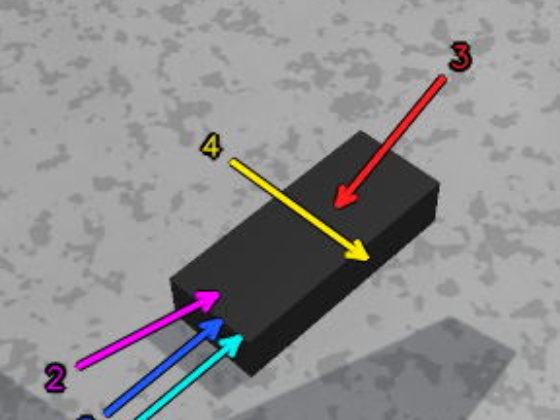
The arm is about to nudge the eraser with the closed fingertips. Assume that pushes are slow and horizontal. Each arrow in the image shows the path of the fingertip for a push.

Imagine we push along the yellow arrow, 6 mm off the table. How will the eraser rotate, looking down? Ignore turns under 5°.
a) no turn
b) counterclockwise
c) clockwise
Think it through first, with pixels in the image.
The push goes from (232, 162) to (365, 257).
In the image, it goes mostly right.
The center of mass is at (308, 248).
The push's line passes above the center of mass.
Pushing right, above the center of mass, turns it clockwise.
Answer: c
